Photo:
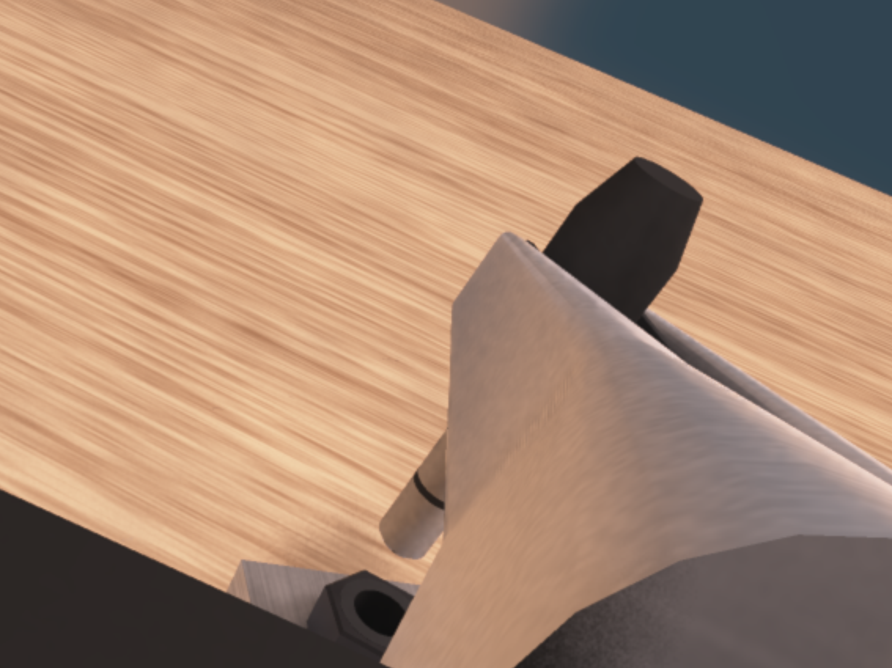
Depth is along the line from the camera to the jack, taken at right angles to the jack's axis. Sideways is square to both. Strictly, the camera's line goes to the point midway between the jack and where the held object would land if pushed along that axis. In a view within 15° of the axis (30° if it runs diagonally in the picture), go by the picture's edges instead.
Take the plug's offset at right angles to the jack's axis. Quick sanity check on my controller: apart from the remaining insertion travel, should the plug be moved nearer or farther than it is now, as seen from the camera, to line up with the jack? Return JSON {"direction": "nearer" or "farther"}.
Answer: {"direction": "nearer"}
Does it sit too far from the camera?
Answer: Yes.
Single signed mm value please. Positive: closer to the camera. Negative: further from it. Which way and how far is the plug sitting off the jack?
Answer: -2
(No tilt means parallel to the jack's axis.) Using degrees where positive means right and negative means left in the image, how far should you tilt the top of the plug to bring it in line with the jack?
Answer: -6°
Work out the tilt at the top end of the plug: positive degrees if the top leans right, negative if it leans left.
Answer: +6°
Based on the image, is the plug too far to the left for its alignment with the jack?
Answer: Yes
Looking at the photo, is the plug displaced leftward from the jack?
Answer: Yes
